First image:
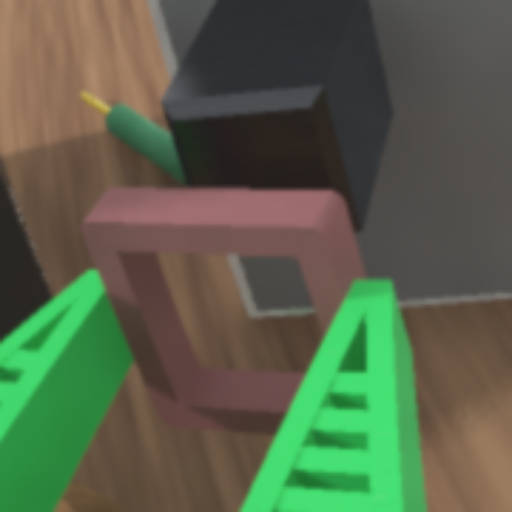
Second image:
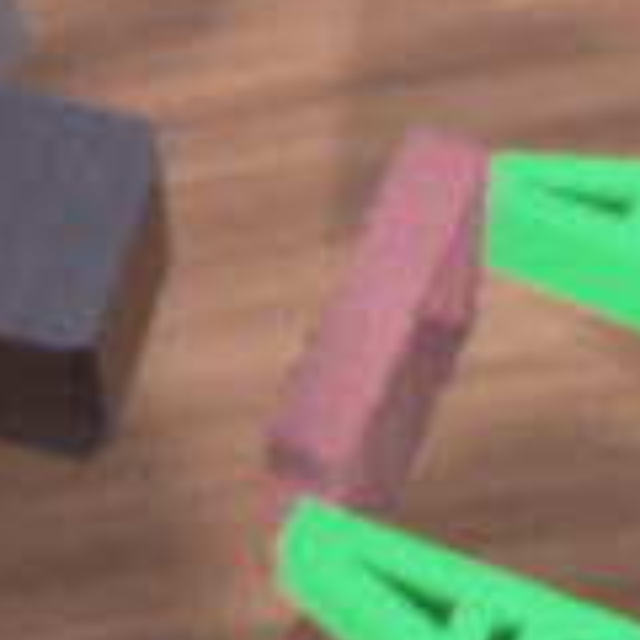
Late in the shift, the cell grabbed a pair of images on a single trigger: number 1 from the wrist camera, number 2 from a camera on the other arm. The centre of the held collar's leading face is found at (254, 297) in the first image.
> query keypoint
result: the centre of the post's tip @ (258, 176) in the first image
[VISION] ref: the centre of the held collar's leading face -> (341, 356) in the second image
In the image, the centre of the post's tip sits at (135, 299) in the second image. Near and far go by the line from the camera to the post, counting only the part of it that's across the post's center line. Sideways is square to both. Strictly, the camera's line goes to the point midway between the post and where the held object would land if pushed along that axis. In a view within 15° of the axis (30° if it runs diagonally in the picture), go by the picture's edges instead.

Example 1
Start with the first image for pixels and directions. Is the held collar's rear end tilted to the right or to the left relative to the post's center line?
left
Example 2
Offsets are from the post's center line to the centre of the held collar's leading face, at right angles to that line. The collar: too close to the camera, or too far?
Too far
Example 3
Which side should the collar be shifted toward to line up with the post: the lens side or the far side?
the lens side
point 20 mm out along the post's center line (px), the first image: (213, 299)
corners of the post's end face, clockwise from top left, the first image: (172, 120), (310, 107), (343, 230), (212, 240)
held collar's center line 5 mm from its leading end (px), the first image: (236, 331)
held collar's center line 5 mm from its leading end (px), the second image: (406, 381)
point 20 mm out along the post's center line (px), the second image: (415, 365)
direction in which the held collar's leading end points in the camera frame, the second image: [-0.92, -0.36, 0.18]
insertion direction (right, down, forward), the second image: [-0.97, -0.23, 0.11]
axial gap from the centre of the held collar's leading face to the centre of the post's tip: 14 mm
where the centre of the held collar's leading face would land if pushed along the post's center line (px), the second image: (146, 310)
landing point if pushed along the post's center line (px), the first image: (283, 210)
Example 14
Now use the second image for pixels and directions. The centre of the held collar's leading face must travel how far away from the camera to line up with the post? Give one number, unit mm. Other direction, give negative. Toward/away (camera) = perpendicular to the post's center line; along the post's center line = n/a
-5
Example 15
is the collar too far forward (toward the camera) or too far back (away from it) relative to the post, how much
too far back, 5 mm
